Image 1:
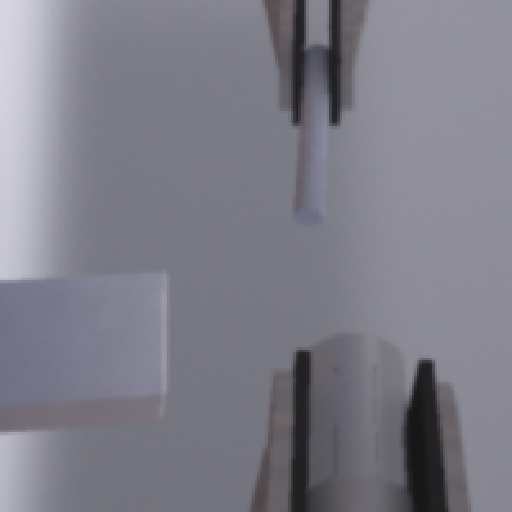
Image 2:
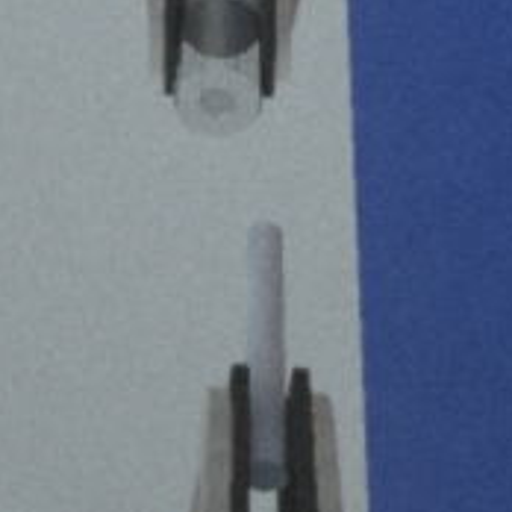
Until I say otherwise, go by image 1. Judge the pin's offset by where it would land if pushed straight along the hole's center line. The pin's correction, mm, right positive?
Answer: 6.2 mm

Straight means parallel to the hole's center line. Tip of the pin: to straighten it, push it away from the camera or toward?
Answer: Toward

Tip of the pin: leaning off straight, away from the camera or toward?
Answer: Away
